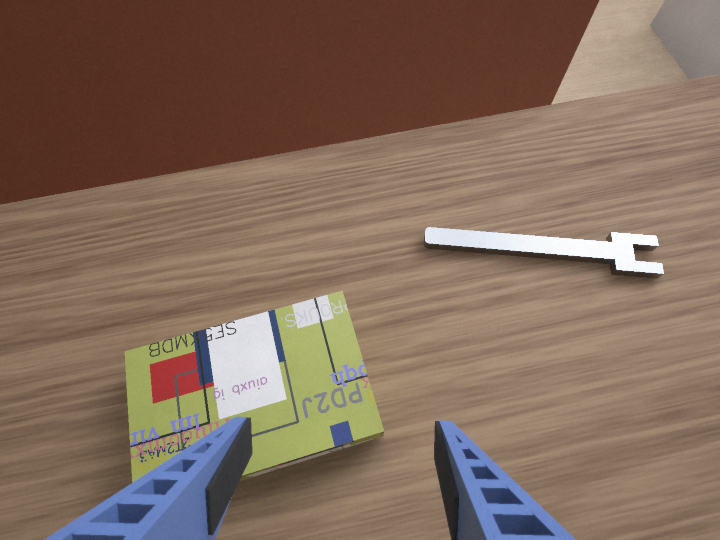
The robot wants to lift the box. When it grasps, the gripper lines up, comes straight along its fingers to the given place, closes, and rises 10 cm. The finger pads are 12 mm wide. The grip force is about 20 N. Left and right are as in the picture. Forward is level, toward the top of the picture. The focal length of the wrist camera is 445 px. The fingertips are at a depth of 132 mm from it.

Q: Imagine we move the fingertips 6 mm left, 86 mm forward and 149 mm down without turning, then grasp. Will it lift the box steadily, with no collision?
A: No

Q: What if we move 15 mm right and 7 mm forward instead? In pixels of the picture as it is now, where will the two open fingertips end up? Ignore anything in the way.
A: (302, 411) and (482, 414)

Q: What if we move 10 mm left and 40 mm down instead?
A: (253, 445) and (396, 448)

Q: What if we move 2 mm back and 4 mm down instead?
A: (254, 442) and (433, 446)
